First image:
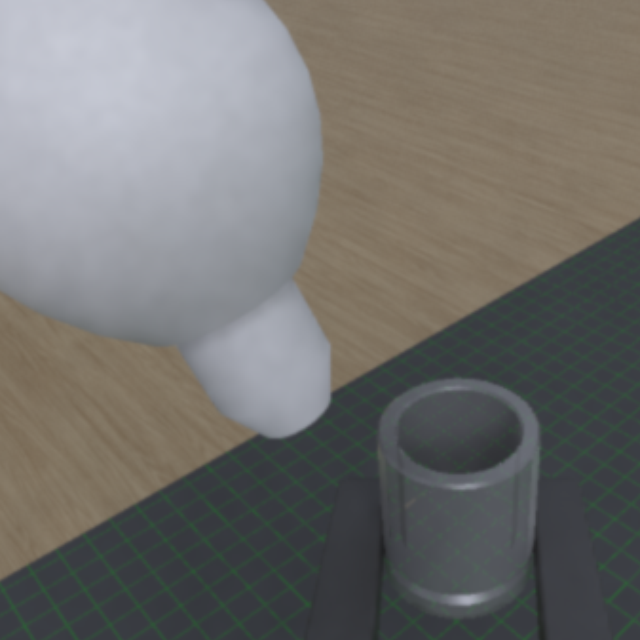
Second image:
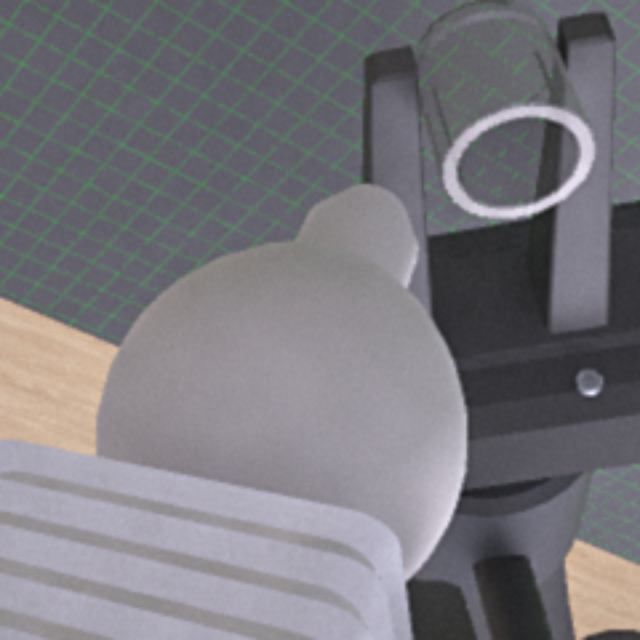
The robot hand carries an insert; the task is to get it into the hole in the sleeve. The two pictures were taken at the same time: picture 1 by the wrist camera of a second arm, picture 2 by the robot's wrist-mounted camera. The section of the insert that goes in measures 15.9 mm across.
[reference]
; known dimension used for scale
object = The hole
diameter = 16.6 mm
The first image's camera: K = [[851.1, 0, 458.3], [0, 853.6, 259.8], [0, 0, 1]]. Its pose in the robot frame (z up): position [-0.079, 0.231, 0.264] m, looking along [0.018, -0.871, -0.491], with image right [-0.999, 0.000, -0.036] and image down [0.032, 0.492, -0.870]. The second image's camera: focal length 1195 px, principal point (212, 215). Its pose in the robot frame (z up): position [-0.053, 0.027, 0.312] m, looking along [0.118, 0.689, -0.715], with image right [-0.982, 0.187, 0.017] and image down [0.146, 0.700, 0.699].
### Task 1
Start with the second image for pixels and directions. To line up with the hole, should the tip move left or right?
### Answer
Right

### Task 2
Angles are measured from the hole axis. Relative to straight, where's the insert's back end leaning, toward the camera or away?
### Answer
It's leaning toward the camera.

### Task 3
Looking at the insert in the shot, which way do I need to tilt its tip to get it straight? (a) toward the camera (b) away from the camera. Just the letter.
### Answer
a

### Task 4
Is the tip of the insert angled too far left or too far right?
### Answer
Too far right
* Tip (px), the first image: (296, 412)
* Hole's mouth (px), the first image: (458, 427)
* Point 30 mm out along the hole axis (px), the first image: (458, 225)
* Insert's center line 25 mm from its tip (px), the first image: (197, 249)
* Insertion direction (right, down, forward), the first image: [0.00, 0.87, 0.50]
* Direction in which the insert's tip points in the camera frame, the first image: [0.40, 0.84, 0.38]
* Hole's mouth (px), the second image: (518, 164)
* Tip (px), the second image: (372, 211)
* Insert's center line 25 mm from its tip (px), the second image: (319, 339)
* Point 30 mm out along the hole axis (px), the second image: (576, 330)
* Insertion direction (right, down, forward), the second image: [-0.05, -0.70, 0.71]
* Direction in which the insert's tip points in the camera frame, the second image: [0.36, -0.64, 0.68]
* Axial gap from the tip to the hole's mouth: 3.3 mm
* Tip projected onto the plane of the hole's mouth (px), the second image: (369, 195)
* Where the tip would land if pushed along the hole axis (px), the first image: (299, 432)

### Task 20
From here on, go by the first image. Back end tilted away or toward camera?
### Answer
away
